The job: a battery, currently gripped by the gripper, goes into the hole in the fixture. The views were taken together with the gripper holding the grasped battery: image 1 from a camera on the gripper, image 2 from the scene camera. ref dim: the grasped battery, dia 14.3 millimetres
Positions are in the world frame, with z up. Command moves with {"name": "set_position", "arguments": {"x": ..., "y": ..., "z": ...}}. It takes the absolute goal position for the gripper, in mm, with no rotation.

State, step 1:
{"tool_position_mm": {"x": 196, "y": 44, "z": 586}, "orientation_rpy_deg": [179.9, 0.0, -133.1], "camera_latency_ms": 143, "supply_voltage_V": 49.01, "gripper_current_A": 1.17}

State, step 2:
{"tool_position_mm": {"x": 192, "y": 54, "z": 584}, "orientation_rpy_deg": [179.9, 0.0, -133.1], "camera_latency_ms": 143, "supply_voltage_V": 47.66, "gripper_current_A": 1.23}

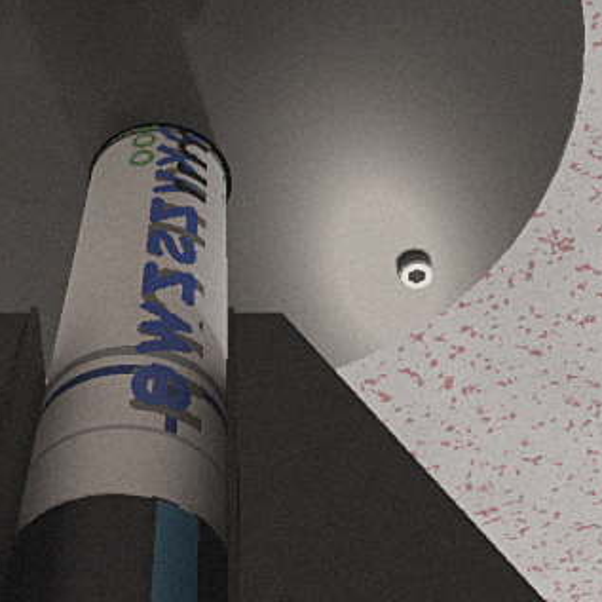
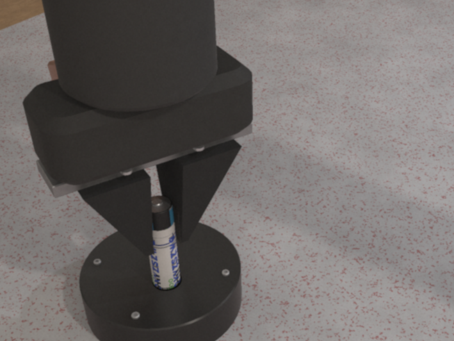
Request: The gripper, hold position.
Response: {"name": "set_position", "arguments": {"x": 192, "y": 54, "z": 584}}

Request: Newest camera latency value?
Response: 143 ms

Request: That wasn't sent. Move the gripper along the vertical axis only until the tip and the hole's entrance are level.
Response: {"name": "set_position", "arguments": {"x": 192, "y": 54, "z": 584}}

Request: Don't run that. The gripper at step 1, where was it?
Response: {"x": 196, "y": 44, "z": 586}
